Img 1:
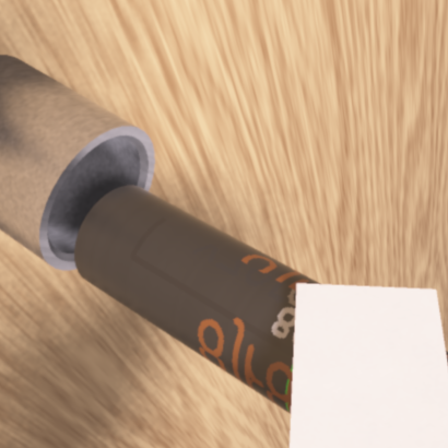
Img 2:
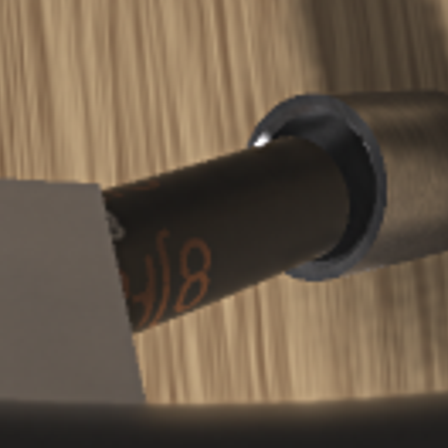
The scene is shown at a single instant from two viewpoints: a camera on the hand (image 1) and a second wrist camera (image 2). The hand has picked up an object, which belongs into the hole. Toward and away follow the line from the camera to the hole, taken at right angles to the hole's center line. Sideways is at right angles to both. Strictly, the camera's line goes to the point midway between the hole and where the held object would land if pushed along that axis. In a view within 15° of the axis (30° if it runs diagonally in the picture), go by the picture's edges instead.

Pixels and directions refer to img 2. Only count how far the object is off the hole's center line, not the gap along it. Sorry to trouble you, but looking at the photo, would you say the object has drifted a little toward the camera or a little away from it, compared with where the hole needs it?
toward
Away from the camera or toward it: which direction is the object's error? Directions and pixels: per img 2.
Toward the camera.
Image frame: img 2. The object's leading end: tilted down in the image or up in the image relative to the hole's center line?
up
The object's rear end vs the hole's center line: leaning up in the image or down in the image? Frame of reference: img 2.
down
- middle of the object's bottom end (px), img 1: (116, 235)
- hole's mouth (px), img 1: (100, 199)
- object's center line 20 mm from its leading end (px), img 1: (190, 278)
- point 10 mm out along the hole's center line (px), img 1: (137, 222)
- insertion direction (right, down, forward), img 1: [-0.79, -0.44, 0.43]
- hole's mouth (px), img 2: (309, 187)
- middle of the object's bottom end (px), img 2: (296, 198)
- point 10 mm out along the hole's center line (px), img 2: (270, 192)
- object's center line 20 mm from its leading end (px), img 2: (213, 229)
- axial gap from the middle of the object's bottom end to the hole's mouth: 0.0091 m
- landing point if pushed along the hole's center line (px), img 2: (331, 194)
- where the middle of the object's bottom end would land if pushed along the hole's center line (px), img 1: (82, 213)
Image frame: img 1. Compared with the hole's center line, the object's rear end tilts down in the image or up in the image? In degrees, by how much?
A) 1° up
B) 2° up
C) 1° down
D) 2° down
B
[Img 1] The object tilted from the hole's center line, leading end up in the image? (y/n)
no
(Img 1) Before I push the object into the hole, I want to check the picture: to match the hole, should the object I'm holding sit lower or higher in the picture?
higher
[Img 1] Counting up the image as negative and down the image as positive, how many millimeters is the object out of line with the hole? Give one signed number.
+4.2 mm
